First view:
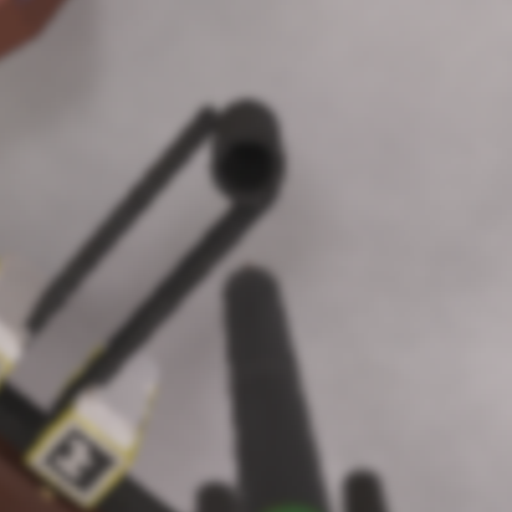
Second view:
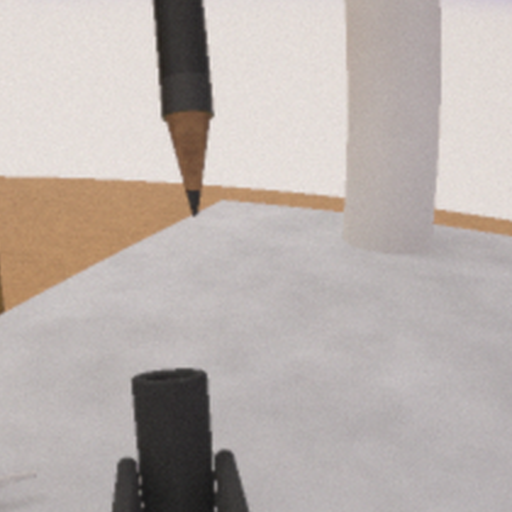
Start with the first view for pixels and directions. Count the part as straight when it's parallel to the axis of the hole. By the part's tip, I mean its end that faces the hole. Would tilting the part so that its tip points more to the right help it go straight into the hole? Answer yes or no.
yes

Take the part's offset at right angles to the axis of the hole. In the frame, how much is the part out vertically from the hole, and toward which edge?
10.8 mm, toward the bottom edge

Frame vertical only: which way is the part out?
Toward the bottom
